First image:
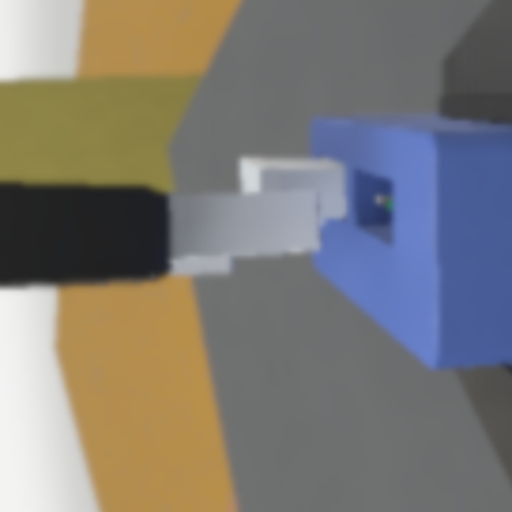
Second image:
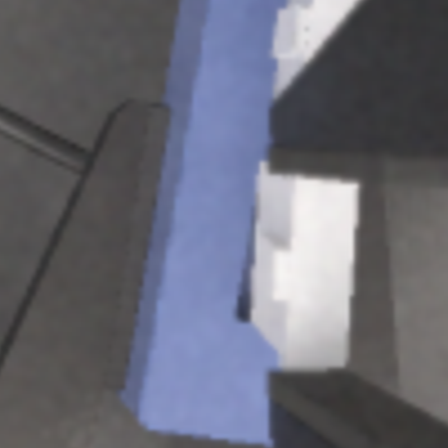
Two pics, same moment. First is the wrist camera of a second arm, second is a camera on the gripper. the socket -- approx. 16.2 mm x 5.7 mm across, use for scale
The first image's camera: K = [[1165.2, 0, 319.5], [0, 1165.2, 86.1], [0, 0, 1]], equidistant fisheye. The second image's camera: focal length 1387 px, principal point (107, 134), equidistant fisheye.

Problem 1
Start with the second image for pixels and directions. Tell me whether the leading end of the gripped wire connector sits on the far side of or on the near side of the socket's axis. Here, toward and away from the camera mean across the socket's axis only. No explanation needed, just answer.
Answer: Near side
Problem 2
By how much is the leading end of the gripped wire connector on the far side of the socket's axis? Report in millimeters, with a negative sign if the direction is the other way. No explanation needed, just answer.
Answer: -1.6
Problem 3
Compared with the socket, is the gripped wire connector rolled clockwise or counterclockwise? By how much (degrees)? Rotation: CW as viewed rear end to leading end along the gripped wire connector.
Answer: Counterclockwise, 9 deg
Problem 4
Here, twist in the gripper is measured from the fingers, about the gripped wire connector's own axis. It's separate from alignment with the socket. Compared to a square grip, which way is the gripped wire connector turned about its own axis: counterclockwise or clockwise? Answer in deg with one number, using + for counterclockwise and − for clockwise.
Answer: -1
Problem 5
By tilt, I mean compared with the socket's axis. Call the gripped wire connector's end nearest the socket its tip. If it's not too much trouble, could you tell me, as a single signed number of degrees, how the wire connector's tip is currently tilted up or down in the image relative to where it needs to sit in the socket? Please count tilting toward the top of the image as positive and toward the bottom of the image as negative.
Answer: +7°
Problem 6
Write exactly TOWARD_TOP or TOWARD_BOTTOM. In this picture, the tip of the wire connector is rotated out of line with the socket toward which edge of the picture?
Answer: TOWARD_TOP
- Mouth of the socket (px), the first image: (372, 205)
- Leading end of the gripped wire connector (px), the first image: (296, 224)
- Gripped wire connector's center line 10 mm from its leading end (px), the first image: (186, 229)
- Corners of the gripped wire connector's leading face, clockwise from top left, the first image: (272, 202), (319, 189), (323, 249), (276, 253)
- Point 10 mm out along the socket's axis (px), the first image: (262, 209)
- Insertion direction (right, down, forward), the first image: [0.98, -0.02, 0.17]
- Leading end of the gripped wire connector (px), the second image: (280, 241)
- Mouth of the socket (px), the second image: (275, 245)
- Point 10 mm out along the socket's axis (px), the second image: (303, 254)
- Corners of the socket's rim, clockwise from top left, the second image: (261, 161), (315, 170), (287, 328), (233, 320)
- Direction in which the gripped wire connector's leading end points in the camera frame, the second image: [-0.12, -0.13, 0.98]
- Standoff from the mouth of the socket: 6.9 mm
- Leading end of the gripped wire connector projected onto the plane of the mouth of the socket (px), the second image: (261, 235)
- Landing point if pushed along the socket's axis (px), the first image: (371, 221)
